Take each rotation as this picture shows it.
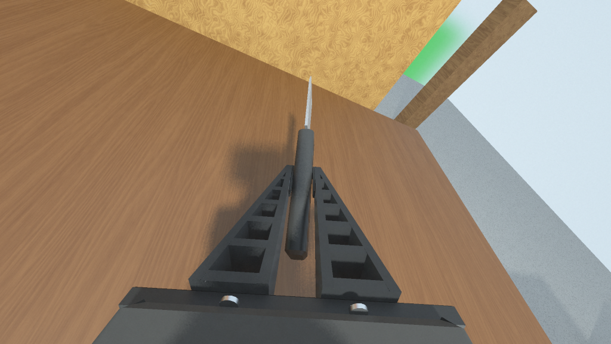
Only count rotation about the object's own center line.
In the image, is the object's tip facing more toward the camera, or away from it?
Away
